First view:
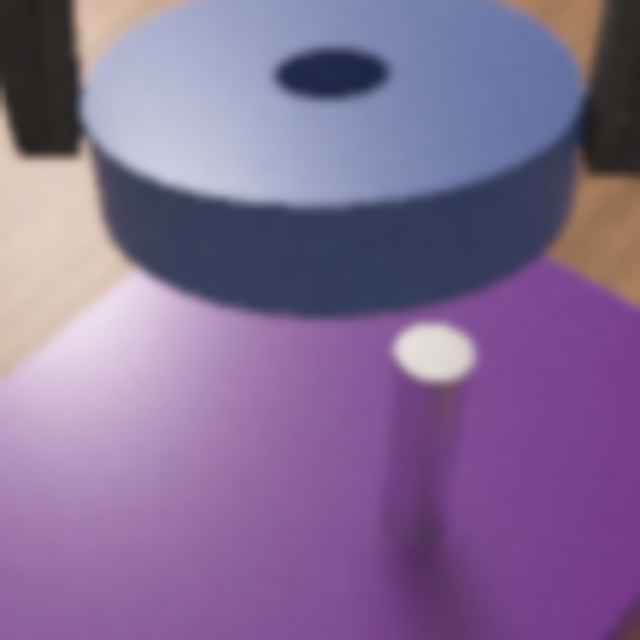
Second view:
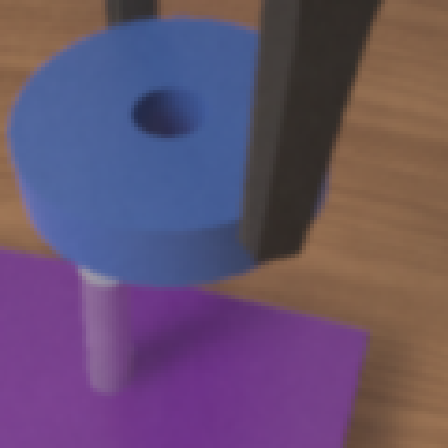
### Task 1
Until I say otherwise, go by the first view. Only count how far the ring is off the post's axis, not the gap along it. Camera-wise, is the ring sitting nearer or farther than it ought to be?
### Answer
nearer
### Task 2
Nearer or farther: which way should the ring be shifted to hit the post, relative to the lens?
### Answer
Farther
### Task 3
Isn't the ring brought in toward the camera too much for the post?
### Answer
Yes
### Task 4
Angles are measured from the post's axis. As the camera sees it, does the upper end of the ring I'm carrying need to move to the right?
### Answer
Yes
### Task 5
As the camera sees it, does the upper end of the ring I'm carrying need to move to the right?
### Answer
Yes
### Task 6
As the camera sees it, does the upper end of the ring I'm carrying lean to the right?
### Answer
No
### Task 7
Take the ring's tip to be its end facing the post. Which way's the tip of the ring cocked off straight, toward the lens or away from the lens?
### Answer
Toward
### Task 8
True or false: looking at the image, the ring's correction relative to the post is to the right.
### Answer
True
